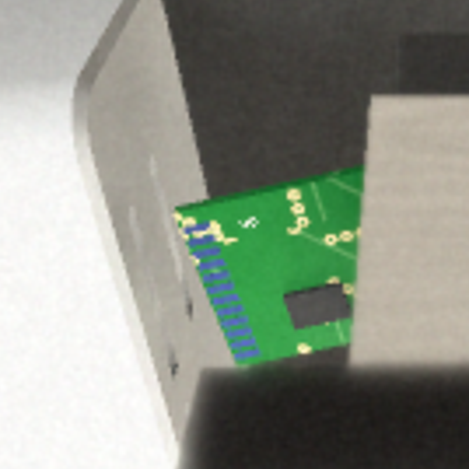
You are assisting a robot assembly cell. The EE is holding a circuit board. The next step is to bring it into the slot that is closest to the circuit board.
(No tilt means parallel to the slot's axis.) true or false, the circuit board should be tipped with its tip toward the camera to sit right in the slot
true

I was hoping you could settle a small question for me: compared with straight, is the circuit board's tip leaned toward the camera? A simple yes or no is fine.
No

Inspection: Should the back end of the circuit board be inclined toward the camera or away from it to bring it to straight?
The back end should be inclined 3° away from the camera.

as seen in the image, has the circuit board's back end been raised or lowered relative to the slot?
it's been raised.

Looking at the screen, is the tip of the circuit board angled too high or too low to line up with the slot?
Too low

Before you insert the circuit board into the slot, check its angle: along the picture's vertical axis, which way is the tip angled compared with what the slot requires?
Down

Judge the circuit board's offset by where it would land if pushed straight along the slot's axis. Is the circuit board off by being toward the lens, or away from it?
Toward the lens, 4.5 mm.
